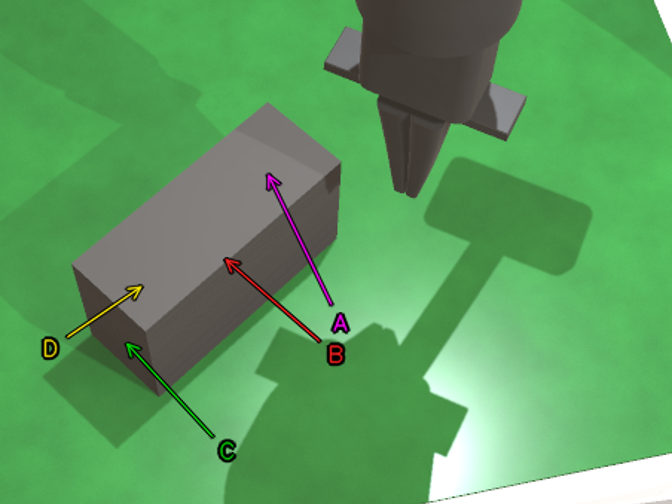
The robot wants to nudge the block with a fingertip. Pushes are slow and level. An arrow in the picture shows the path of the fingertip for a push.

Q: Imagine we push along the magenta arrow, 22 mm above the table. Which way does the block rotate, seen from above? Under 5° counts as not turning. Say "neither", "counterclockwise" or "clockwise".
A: counterclockwise
